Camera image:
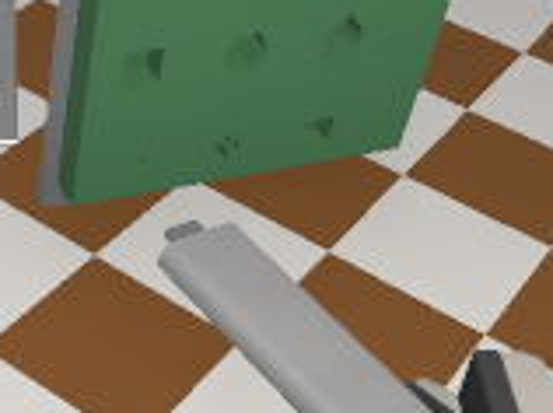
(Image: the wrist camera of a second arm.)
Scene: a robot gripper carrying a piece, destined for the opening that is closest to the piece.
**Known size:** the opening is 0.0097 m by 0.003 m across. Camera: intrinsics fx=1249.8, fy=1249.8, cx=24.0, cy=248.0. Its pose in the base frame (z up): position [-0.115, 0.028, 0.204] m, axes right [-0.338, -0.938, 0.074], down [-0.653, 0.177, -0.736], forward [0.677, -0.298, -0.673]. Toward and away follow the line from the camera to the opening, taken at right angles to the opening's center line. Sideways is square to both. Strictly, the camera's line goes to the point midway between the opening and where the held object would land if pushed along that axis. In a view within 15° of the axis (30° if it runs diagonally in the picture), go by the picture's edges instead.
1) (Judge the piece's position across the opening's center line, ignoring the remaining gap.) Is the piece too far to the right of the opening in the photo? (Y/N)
Y

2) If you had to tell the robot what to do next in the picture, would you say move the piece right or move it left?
I'd say move it left.

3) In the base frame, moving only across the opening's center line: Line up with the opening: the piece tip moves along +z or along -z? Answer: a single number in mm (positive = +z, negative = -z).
2.6

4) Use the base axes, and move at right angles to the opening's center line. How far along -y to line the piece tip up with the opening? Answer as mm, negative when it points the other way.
-4.6

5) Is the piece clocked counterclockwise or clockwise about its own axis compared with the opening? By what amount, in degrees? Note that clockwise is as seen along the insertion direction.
Can't tell exactly from this view: somewhere between 10.0° clockwise and 22.0° counterclockwise. A closer look or another angle would help.

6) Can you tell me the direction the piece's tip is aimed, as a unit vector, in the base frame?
[0.98, 0.19, -0.01]

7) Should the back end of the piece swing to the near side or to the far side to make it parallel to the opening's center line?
Near side

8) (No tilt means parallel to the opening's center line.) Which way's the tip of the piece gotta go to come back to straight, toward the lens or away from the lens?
Away

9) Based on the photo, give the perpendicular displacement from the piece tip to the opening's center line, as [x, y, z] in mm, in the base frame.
[0.0, 4.6, 2.6]

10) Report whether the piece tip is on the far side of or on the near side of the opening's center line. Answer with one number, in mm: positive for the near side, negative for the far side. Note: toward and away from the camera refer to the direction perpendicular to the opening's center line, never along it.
-4.7

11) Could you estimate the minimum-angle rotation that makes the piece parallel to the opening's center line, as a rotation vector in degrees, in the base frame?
[0, -1, -11]

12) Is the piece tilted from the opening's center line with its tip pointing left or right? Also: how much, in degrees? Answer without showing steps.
Left, 9.8°

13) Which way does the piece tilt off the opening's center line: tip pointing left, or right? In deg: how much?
Left, 9.8°

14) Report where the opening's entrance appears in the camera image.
(126, 165)

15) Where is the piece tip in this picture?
(180, 228)

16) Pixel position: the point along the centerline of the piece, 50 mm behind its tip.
(324, 372)

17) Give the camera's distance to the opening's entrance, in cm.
29.9 cm

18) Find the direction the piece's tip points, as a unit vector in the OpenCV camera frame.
[-0.51, -0.60, 0.61]

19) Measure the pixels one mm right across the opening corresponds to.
4.2

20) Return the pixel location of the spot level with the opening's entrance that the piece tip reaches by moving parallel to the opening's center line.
(142, 170)

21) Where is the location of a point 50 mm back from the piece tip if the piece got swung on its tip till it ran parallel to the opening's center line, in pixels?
(284, 387)

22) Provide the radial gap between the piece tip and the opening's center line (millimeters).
5.3 mm
